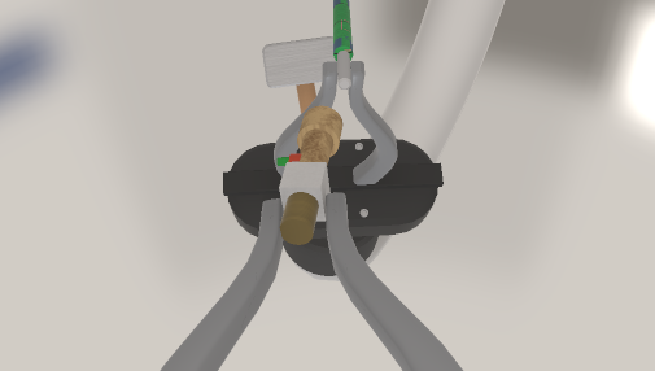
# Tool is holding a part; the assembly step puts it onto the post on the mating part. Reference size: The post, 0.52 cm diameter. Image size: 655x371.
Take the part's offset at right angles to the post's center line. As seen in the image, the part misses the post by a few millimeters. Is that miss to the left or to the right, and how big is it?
To the left, 8.1 mm
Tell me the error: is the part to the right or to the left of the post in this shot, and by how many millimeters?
To the left, 8.1 millimeters
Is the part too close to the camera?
No.
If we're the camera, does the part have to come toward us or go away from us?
toward us
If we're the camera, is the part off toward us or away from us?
away from us
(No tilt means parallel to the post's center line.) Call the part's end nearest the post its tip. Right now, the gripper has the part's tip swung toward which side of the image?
Right
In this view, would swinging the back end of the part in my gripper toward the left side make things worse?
Yes
